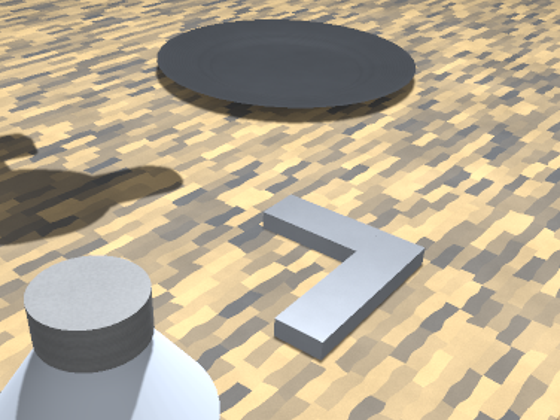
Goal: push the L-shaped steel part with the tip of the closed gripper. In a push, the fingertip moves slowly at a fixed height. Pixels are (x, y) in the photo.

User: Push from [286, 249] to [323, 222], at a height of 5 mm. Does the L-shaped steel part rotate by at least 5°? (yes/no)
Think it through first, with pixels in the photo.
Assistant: In the photo, it goes mostly right.
The center of mass is at [340, 263].
The push's line passes above the center of mass.
Pushing right, above the center of mass, turns it clockwise.
Answer: yes
